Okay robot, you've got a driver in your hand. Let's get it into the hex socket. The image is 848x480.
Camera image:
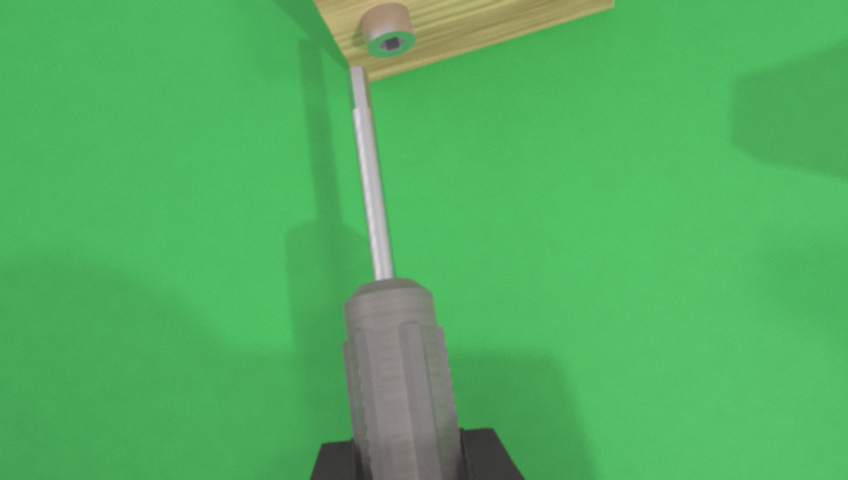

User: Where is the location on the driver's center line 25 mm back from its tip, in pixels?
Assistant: (371, 178)
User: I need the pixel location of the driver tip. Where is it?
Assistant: (356, 69)
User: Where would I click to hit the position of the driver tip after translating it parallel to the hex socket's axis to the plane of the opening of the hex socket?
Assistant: (354, 64)
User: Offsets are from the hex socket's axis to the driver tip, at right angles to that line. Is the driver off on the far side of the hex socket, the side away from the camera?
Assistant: Yes
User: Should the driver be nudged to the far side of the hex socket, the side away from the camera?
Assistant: No
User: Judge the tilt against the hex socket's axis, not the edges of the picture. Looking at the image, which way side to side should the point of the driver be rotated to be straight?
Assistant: Left
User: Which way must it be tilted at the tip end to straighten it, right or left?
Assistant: left
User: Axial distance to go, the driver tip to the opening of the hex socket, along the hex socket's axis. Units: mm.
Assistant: 1.3 mm
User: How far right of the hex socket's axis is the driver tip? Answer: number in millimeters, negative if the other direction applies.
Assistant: -8.6
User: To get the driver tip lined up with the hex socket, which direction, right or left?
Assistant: right
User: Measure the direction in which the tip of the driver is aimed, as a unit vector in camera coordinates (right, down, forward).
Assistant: [-0.14, -0.95, 0.27]
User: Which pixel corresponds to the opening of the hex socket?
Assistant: (391, 44)
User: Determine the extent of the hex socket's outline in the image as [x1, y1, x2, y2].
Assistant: [379, 37, 404, 51]
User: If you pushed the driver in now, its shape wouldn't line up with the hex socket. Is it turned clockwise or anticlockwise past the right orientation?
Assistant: It's turned clockwise past it.
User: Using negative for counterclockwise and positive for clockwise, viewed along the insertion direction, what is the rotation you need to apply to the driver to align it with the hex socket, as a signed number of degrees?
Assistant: -11°
